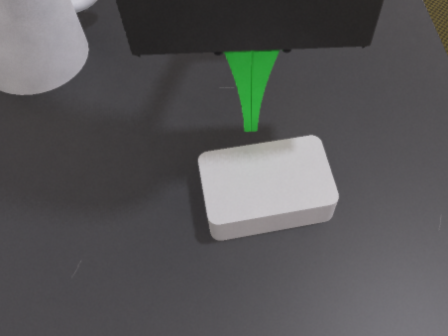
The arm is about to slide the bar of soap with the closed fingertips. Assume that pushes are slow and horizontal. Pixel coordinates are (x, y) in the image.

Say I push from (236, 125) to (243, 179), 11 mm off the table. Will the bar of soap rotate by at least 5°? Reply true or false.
true

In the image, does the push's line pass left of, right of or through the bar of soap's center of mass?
Left of it

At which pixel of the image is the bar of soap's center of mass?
(266, 186)
